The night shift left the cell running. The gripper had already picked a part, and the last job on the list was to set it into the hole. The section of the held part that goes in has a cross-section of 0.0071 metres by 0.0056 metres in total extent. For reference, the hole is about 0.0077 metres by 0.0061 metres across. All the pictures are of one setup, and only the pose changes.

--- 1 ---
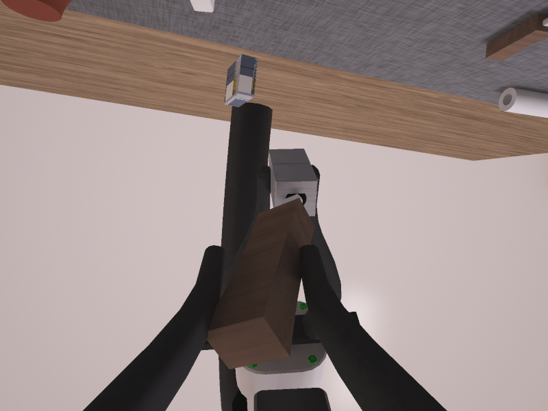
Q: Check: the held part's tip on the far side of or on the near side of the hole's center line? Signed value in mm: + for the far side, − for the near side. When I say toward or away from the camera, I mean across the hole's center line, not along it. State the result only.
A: -0.5
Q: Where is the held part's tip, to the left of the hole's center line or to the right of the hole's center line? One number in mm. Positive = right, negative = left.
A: -1.2
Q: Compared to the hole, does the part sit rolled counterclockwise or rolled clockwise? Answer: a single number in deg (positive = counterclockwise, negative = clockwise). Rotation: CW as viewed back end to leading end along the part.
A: 29

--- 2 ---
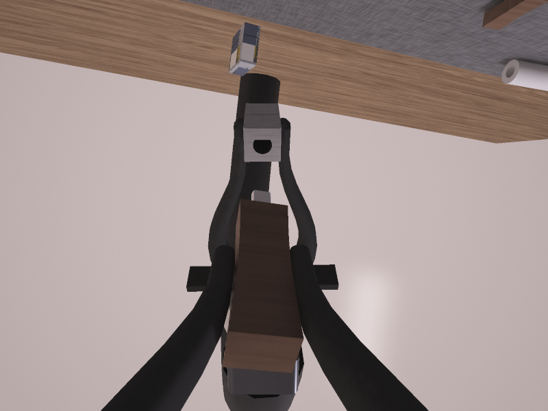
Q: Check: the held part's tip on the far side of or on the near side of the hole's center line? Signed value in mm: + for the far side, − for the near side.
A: 8.2
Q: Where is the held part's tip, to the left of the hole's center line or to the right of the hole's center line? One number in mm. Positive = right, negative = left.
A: -0.6
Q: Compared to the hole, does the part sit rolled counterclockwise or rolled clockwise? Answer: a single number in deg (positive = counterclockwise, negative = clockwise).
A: -10

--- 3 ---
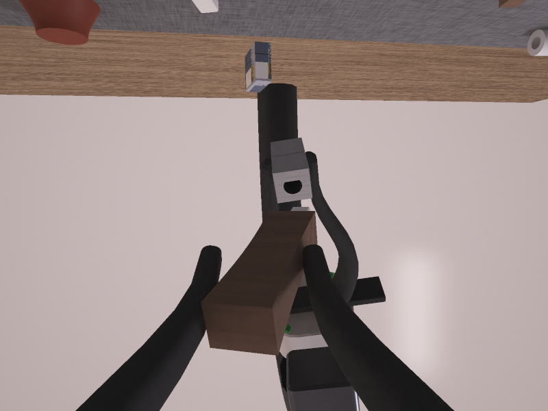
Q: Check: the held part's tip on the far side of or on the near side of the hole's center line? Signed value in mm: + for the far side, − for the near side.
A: -2.0
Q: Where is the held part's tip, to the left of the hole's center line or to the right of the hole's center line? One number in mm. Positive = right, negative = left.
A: 1.7
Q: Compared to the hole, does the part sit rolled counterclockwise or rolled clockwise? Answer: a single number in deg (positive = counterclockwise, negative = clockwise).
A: -1

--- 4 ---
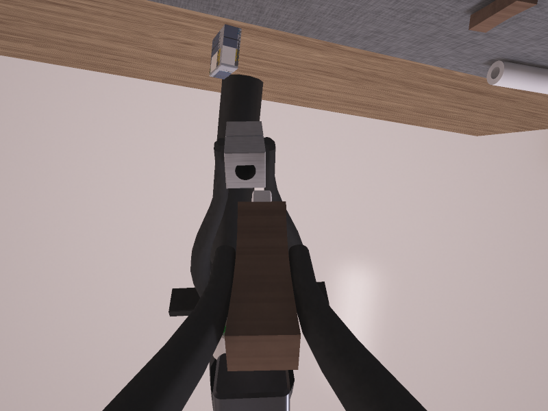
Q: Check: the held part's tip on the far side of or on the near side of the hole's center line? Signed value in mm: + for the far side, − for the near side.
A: 4.8
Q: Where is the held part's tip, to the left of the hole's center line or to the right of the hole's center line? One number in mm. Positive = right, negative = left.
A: 5.5
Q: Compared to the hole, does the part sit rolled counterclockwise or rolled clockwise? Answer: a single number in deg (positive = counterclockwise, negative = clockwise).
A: 0
